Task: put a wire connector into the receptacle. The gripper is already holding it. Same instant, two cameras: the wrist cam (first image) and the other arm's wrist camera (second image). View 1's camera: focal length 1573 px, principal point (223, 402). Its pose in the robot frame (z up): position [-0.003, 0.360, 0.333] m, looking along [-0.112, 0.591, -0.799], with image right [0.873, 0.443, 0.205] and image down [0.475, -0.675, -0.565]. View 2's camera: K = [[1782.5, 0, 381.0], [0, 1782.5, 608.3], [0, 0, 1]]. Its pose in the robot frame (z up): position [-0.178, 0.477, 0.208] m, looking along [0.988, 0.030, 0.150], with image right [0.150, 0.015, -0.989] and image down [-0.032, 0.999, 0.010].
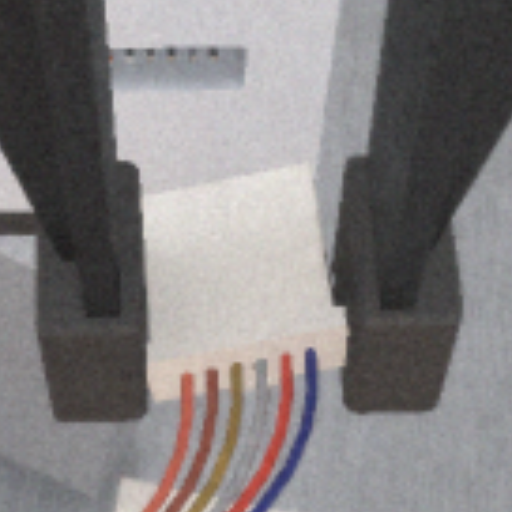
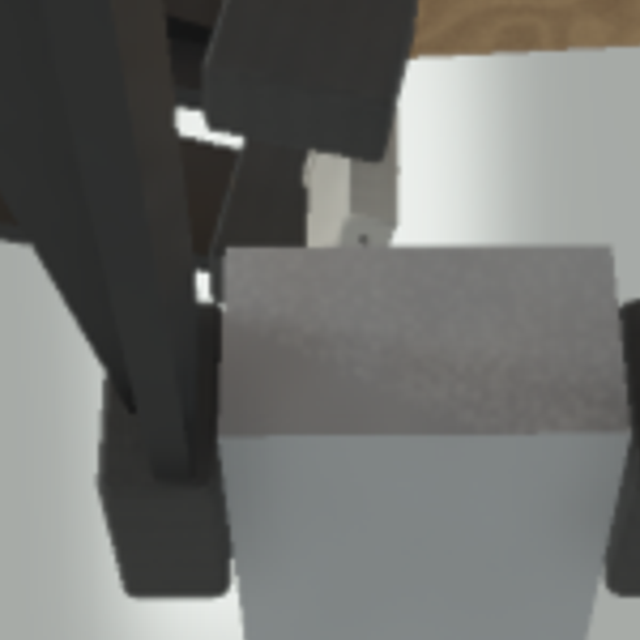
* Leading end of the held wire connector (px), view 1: (228, 195)
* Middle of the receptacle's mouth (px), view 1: (162, 69)
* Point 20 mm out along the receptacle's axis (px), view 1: (178, 218)
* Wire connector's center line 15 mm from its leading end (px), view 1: (244, 325)
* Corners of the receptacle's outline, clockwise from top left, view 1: (78, 48), (247, 46), (243, 90), (78, 92)
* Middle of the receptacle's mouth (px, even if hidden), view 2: (352, 412)
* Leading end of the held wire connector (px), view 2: (349, 278)
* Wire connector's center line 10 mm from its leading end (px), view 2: (351, 189)
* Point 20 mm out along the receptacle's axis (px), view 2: (351, 218)
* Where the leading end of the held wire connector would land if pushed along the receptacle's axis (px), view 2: (350, 445)
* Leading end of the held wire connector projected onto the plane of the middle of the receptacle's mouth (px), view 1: (211, 67)

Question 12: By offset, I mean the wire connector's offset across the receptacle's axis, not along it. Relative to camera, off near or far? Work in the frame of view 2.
Far

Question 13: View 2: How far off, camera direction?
5 mm too far from the camera.

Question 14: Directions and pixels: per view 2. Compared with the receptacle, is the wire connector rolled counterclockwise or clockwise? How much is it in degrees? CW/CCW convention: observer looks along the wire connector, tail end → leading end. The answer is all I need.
Counterclockwise, 15 degrees

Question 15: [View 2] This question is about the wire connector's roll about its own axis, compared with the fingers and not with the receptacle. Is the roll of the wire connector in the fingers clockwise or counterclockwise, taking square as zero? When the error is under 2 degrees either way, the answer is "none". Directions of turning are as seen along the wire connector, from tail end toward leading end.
Counterclockwise

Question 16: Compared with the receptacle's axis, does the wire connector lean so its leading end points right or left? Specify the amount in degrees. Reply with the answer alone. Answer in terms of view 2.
Left, 1 degree

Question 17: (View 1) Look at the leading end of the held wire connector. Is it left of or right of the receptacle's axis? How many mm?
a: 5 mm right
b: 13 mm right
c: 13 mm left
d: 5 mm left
a
